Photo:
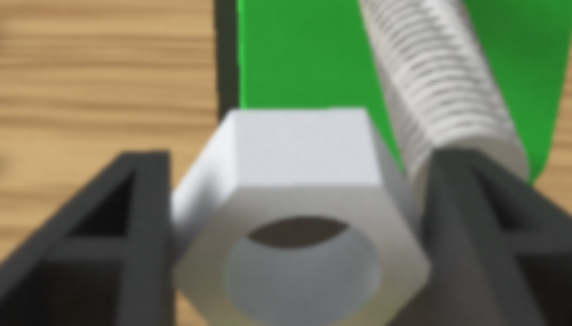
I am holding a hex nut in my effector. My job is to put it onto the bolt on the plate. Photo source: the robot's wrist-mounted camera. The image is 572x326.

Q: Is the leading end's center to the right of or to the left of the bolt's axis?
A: Left
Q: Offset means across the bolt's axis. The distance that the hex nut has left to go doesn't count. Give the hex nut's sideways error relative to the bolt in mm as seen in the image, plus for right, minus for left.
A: -13.3 mm
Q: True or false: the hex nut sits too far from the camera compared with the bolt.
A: False
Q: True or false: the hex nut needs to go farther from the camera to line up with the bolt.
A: True
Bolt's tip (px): (470, 182)
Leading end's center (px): (293, 195)
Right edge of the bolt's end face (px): (529, 169)
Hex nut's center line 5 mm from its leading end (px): (298, 241)
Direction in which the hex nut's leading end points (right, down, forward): [-0.02, -0.65, 0.76]
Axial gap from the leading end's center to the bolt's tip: 1.7 mm
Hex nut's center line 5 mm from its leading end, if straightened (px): (298, 241)
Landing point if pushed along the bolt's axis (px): (292, 181)
